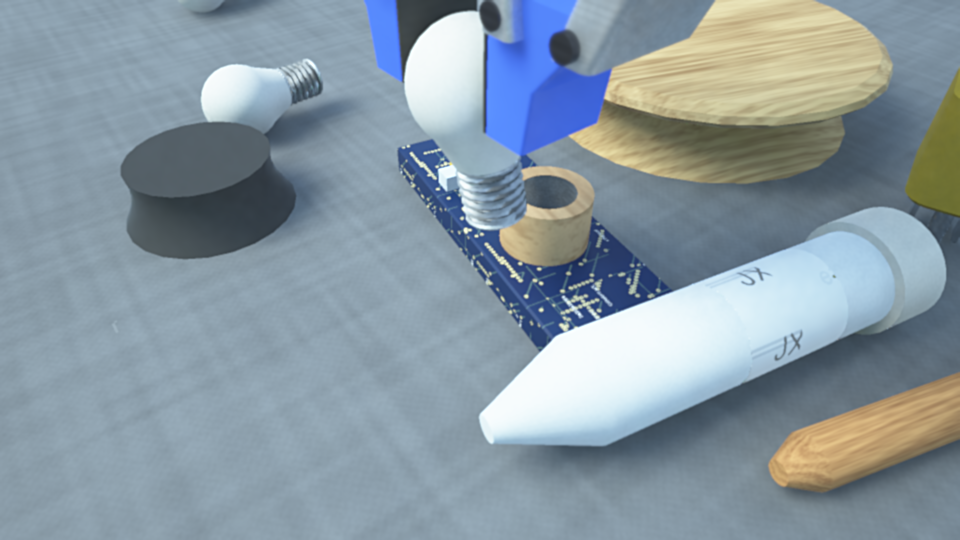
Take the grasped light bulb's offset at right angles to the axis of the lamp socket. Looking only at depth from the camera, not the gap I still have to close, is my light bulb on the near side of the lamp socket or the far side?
It's on the near side.

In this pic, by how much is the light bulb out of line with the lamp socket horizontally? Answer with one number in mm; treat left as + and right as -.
+11.7 mm

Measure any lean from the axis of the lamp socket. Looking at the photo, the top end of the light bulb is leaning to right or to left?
left

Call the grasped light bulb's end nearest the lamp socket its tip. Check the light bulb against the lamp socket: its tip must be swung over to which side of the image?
Left

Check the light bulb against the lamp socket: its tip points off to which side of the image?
Right
